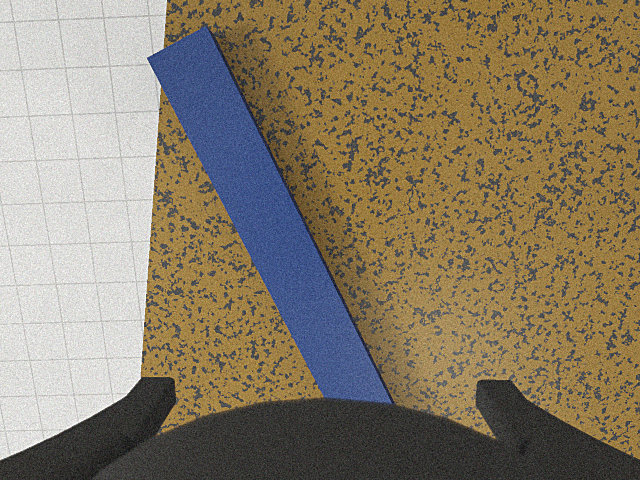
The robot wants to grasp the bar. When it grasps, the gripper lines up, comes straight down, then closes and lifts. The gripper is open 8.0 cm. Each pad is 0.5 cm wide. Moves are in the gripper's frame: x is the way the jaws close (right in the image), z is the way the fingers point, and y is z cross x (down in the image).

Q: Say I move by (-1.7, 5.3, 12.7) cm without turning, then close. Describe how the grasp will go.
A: A finger hits the bar on the way in.

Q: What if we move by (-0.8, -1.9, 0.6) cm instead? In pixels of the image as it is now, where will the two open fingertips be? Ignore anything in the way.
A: (149, 314) and (443, 316)

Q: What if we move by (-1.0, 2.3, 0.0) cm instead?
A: (146, 465) and (434, 468)

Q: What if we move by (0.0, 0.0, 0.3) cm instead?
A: (179, 384) and (471, 386)

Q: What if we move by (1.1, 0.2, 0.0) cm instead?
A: (218, 396) and (517, 399)
